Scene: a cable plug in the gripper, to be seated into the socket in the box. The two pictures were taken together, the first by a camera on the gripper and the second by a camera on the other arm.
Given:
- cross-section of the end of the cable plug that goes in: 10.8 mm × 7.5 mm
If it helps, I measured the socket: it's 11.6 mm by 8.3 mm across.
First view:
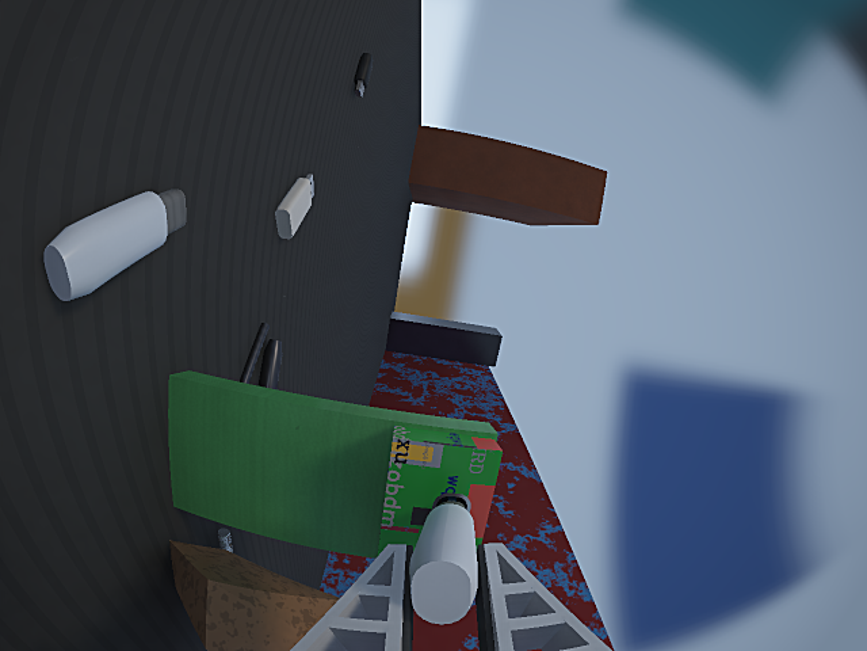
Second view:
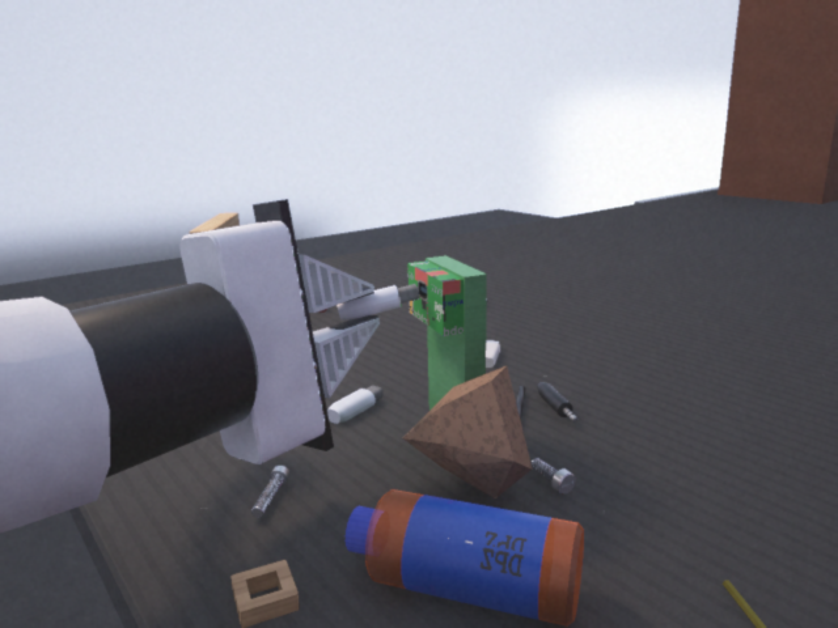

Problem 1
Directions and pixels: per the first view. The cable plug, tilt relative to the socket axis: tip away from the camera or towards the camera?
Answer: away

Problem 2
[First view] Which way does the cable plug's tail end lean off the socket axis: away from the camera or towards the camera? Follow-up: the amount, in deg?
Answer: 16° towards

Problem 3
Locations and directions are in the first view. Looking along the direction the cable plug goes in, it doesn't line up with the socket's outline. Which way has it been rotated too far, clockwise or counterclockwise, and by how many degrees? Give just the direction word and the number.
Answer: counterclockwise 9

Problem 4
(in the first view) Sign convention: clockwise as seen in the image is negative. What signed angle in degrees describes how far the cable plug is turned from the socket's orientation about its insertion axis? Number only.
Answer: 9

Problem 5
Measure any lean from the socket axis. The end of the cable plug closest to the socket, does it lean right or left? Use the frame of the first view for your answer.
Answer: It leans right.
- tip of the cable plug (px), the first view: (451, 520)
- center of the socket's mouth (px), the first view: (450, 514)
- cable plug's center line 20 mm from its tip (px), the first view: (447, 546)
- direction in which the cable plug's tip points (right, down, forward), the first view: [0.08, 0.23, 0.97]
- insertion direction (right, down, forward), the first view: [-0.08, -0.03, 1.00]
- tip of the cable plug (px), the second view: (417, 291)
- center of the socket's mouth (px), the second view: (422, 290)
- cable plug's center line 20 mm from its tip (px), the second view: (380, 300)
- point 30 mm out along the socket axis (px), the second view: (368, 297)
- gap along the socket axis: 3.0 mm
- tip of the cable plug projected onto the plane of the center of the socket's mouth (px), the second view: (422, 290)
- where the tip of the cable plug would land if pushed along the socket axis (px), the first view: (449, 515)
